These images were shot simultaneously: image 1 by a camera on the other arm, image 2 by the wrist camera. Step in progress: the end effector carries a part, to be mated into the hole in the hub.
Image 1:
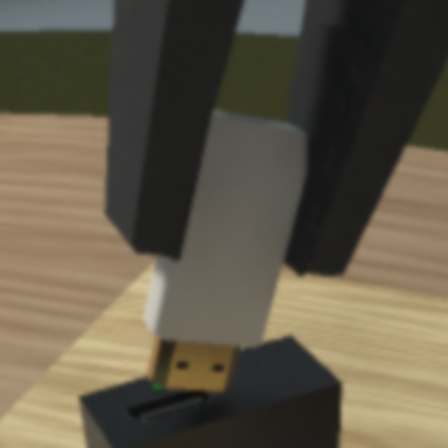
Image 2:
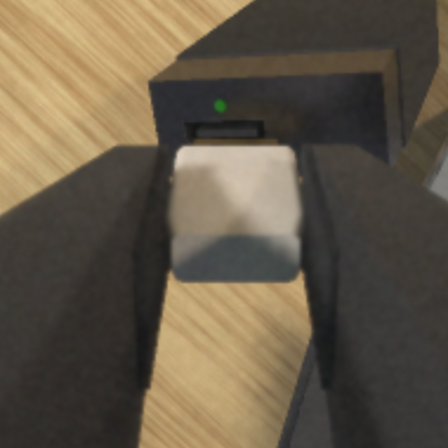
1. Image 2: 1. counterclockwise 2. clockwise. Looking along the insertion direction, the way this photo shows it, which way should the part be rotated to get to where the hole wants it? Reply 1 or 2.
1
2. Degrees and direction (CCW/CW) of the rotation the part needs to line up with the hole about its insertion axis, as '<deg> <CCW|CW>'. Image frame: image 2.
7 CCW
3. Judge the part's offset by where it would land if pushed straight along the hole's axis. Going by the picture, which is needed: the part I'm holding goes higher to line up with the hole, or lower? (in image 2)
higher
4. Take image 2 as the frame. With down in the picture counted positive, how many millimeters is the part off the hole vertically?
1 mm
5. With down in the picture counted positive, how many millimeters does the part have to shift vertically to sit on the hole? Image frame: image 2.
-1 mm
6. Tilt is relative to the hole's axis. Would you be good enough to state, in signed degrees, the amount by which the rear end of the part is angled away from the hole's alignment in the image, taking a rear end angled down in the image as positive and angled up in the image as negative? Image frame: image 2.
-4°
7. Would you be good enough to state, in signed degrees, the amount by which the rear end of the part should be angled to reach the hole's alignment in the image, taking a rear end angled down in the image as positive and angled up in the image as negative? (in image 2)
+4°
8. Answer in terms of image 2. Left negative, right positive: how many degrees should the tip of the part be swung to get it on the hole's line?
18°
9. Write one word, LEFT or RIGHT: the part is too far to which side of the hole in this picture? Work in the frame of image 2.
RIGHT
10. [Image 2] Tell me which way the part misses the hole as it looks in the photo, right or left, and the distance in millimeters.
Right, 3 millimeters
